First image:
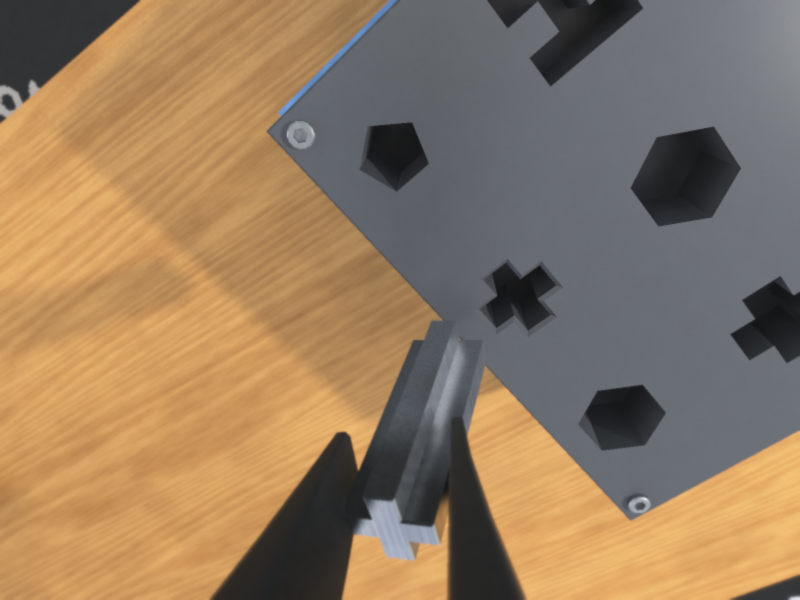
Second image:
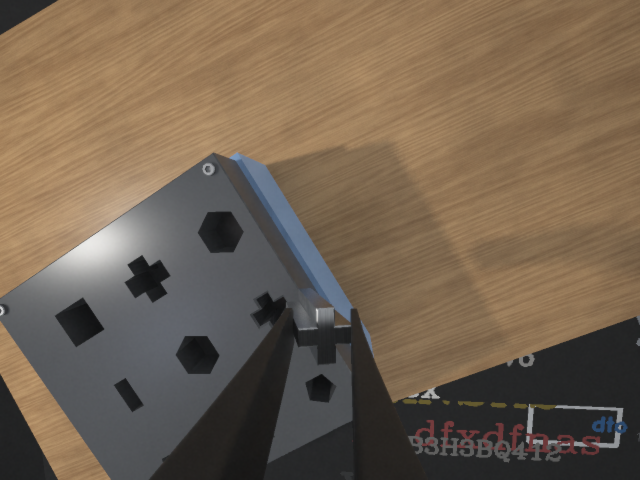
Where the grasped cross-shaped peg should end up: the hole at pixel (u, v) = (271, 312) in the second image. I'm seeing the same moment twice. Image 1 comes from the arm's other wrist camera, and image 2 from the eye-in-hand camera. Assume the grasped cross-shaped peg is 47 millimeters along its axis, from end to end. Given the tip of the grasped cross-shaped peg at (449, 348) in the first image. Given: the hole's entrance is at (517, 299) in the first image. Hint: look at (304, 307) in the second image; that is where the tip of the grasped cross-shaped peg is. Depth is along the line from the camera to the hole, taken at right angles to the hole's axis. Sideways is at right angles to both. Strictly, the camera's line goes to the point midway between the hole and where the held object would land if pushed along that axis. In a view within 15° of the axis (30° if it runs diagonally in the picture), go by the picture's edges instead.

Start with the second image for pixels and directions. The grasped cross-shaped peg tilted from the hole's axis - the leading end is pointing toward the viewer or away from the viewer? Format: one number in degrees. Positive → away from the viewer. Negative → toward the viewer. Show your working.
Leading end at (304, 307)
30 mm back along its center line: (316, 322)
If it were straight, that would be at (293, 335)
The difference has a component of 21.0 px toward the viewer
At about 2.8 px/mm, that's 21.0 / 2.8 = 7.5 mm
Its back end leans asin(7.5 / 30) = 14° that way, so its leading end points away from the viewer
=> 14
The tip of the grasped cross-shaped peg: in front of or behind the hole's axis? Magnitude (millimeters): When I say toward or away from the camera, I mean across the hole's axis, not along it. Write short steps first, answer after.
The second image: leading end at (304, 307), hole at (271, 312)
The first image: leading end at (449, 348), hole at (517, 299)
Let g be the gap along the axis, d the offset away from the second image's camera, and s the offset to the right in the second image
s ≈ 12.1 mm
In the second image it looks -9.6 mm out along the axis: 0.4 g + 0.91 d - 0.09 s = -9.6
In the first image it looks 6.1 mm out along the axis: 0.44 g - 0.7 d - 0.57 s = 6.1
Solving: g = 8.6 mm, d = -13.1 mm
=> In front, 13.1 mm
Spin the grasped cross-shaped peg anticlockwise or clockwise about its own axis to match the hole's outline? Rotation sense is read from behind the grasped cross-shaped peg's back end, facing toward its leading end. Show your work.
Across its leading end, its midline runs from (287, 308) to (322, 305)
Matched to the hole, that would run from (289, 317) to (319, 297)
So it's rolled about 31° clockwise
=> Anticlockwise
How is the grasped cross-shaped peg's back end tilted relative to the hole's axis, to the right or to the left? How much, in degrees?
Right, 9°
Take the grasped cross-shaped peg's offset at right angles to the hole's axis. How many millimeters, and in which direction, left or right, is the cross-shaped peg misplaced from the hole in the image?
12.1 mm, right
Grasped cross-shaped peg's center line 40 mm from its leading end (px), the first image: (401, 494)
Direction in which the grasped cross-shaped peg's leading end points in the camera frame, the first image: [0.27, -0.56, 0.78]
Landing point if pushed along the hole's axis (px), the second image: (307, 300)
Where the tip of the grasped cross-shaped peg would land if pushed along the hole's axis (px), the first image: (448, 330)
